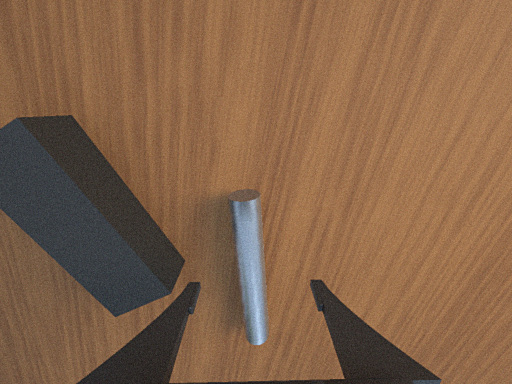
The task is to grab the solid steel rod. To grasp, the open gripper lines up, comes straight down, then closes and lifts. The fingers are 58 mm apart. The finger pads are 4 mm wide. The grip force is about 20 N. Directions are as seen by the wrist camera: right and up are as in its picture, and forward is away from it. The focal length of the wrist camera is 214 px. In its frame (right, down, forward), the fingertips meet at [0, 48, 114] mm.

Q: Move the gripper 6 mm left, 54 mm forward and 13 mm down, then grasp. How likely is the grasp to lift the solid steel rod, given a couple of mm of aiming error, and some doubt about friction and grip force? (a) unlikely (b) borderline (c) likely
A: c
